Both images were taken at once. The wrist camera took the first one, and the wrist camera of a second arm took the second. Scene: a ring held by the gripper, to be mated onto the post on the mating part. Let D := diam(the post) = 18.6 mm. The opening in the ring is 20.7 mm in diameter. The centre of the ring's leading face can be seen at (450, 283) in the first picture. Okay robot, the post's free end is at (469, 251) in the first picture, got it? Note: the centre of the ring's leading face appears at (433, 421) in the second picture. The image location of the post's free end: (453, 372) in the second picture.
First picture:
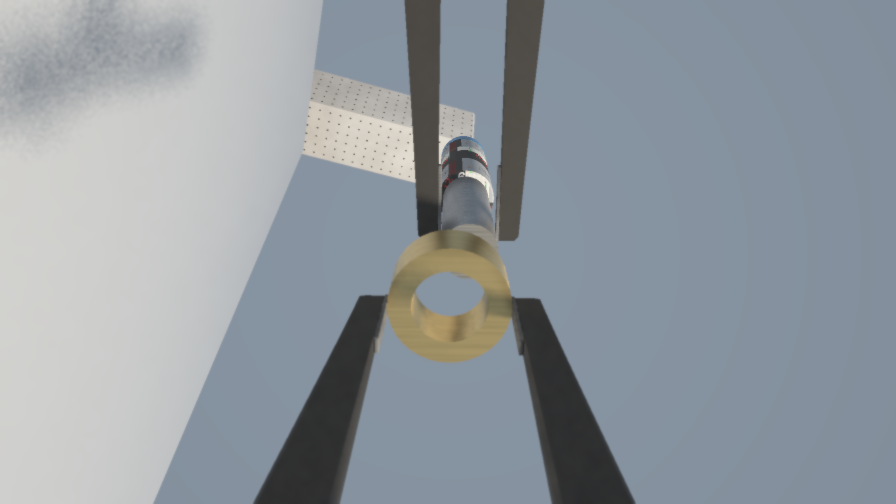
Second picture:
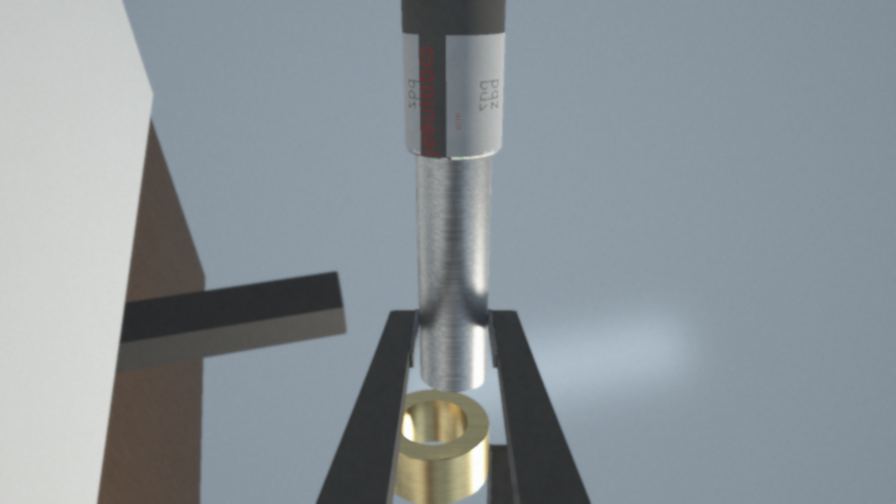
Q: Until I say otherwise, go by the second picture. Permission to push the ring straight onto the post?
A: No. Shift the ring 5.8 mm right and 3.1 mm to the near side. Then guide it straight on.
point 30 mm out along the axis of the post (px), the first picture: (471, 289)
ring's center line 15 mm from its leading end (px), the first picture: (449, 305)
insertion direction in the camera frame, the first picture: [0.00, -0.34, 0.94]
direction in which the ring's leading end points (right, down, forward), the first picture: [0.00, -0.34, 0.94]
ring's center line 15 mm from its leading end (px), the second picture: (434, 461)
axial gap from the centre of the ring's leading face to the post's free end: 19.3 mm
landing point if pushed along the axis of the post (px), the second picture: (432, 366)
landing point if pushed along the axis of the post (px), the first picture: (450, 260)
